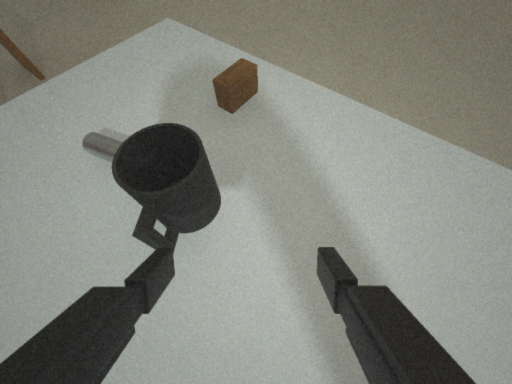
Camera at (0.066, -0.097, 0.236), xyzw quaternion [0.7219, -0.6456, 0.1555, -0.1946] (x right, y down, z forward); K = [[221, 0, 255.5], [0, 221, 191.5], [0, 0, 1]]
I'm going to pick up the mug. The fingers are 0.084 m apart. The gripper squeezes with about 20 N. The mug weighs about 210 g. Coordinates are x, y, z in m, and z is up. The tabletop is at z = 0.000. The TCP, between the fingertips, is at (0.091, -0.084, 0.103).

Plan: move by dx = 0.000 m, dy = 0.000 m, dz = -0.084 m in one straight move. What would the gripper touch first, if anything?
Nothing

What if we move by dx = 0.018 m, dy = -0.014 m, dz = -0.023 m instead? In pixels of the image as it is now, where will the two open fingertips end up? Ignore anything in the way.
(212, 245) and (330, 244)

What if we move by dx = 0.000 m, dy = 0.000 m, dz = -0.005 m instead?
(177, 263) and (315, 262)

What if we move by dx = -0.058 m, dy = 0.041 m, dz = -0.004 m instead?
(63, 372) and (231, 373)

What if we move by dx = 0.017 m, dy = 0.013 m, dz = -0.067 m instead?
(192, 256) and (286, 255)
